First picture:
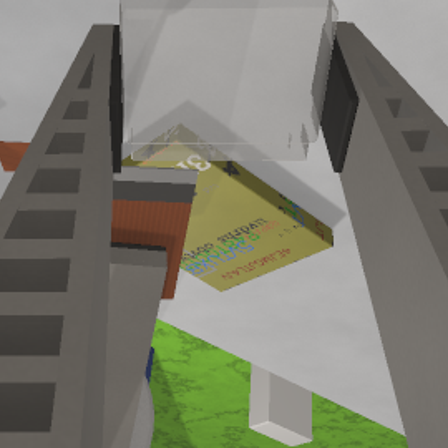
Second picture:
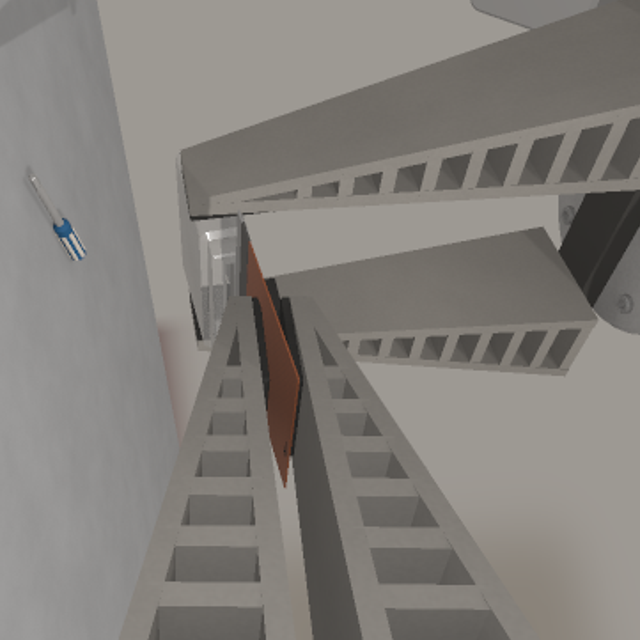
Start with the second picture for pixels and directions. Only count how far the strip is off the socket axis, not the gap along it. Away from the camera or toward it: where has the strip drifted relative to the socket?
Toward it

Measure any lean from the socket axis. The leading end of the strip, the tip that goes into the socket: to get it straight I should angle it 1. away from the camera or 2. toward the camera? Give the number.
2

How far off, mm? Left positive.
-4.1 mm

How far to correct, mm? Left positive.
4.1 mm

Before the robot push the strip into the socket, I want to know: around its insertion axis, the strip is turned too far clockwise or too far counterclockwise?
Too far clockwise
